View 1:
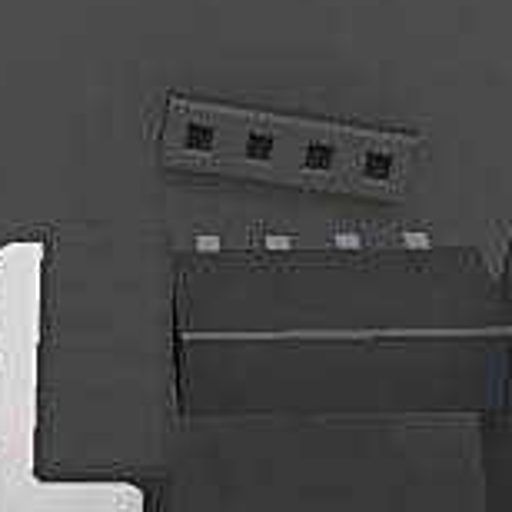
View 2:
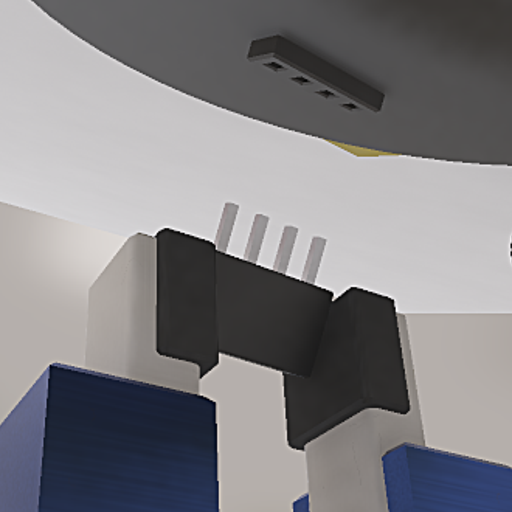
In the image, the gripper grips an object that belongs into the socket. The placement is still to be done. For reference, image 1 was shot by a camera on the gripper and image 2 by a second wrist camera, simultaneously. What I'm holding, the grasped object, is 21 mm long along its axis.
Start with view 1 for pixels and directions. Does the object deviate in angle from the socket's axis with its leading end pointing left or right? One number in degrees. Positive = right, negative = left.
-0.9
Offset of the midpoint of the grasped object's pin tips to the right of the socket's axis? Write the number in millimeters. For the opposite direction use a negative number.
0
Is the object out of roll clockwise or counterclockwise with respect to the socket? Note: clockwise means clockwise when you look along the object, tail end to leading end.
counterclockwise
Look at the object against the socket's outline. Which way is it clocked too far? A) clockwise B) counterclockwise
B
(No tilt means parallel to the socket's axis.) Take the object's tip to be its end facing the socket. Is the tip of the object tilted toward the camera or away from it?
toward
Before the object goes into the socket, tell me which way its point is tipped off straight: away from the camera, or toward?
Toward
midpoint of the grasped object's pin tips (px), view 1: (310, 244)
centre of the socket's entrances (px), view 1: (289, 154)
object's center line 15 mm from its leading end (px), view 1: (335, 336)
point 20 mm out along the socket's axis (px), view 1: (309, 244)
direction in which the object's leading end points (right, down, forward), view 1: [-0.04, -0.49, 0.87]
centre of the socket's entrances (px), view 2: (314, 87)
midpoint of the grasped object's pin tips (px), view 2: (277, 221)
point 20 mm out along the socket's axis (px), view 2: (277, 222)
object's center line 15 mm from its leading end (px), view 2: (248, 321)
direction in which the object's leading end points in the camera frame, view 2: [0.28, -0.96, 0.01]
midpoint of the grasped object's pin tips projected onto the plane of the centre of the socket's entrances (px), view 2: (314, 87)
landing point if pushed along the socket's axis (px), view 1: (290, 154)
